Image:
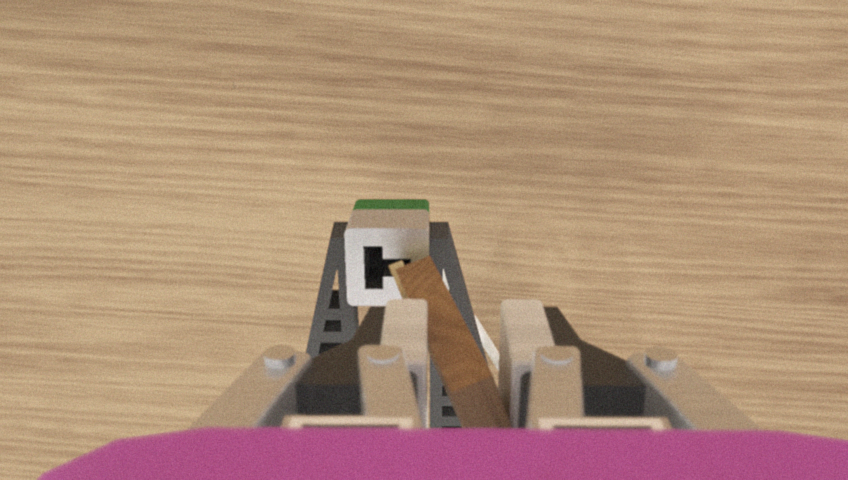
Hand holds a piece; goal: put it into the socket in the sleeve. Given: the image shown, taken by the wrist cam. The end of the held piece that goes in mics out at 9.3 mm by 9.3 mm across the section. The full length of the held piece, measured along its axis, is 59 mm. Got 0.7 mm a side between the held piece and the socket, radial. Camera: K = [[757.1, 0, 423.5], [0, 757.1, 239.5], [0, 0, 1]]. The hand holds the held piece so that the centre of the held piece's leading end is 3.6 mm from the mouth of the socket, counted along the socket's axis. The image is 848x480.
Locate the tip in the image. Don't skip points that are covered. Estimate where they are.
x=415, y=275

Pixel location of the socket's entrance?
x=387, y=267

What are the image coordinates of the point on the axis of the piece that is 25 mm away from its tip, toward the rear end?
x=439, y=324

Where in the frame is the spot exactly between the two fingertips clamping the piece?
x=462, y=362

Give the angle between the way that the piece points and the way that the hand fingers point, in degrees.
12°

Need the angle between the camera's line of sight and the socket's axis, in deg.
22°

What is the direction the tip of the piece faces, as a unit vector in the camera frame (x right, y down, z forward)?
[-0.19, -0.34, 0.92]

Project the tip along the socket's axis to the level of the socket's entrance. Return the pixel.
x=415, y=268

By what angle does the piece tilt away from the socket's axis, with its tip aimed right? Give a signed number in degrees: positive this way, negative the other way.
-12

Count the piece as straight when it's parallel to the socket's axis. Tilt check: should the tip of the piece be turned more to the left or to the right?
right

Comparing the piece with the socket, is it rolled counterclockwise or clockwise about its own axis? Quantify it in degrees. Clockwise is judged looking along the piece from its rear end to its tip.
Counterclockwise, 19°

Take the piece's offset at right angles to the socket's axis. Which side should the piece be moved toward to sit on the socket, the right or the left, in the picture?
left

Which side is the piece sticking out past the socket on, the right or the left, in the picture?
right
